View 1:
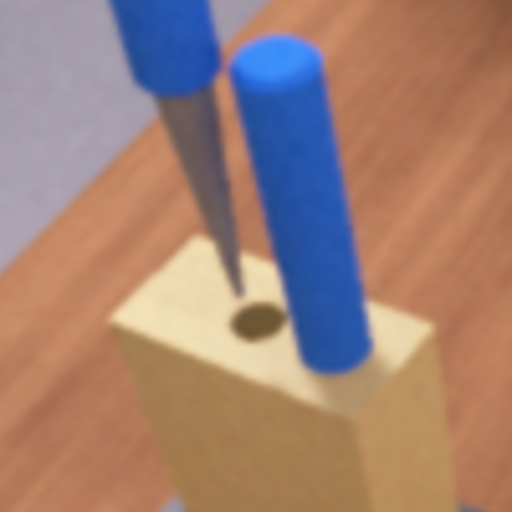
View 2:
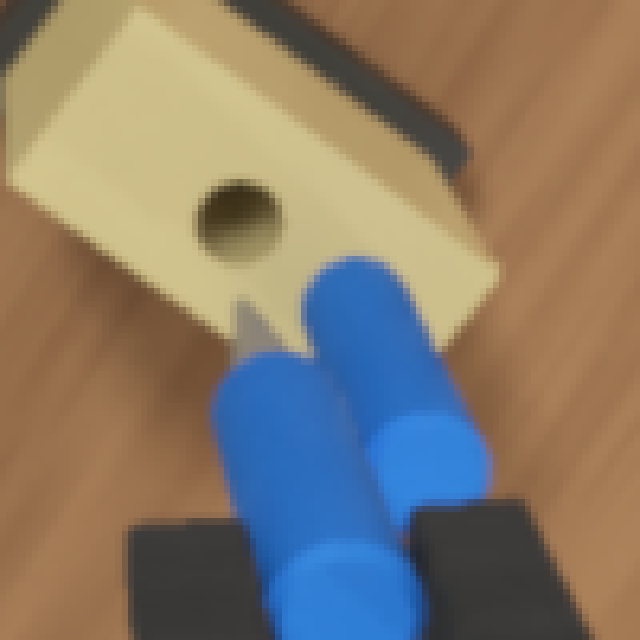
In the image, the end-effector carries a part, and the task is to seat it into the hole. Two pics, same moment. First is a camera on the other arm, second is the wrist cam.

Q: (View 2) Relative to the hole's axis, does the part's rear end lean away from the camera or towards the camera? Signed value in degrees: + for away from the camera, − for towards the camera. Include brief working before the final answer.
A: Tip at [242, 304]
50 mm back along its center line: [300, 481]
If it were straight, that would be at [301, 505]
The difference has a component of 23.1 px towards the camera
At about 12.86 px/mm, that's 23.1 / 12.86 = 1.8 mm
Its rear end leans asin(1.8 / 50) = 2° that way, so its tip points away from the camera
Final answer: -2

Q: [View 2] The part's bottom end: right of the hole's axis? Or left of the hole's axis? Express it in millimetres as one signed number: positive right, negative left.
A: -1.9

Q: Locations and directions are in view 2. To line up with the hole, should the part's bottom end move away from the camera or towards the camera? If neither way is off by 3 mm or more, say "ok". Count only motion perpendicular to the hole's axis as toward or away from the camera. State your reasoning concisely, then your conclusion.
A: View 2: tip at [242, 304], hole at [239, 223]
View 1: tip at [240, 296], hole at [257, 321]
Let g be the gap along the axis, d the offset away from view 2's camera, and s the offset to the right in view 2
s ≈ -1.9 mm
In view 2 it looks 7.0 mm out along the axis: 0.28 g + 0.96 d + 0.01 s = 7.0
In view 1 it looks 3.8 mm out along the axis: 0.74 g - 0.66 d + 0.08 s = 3.8
Solving: g = 9.4 mm, d = 4.6 mm
Final answer: Towards
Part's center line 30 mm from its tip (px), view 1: [185, 97]
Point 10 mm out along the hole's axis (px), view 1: [243, 267]
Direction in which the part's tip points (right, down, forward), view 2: [0.00, -0.30, 0.95]
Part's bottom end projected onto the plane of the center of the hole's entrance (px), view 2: [233, 275]
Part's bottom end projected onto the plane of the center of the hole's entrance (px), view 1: [254, 346]

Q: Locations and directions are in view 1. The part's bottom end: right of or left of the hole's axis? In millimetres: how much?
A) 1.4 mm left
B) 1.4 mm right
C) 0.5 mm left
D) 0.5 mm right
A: A

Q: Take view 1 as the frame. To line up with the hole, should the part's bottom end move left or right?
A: Right

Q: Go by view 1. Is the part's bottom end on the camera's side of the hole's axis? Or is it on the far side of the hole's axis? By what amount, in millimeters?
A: Camera's side, 4.8 mm

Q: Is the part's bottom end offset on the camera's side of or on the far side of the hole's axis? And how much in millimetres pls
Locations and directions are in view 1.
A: Camera's side, 4.8 mm
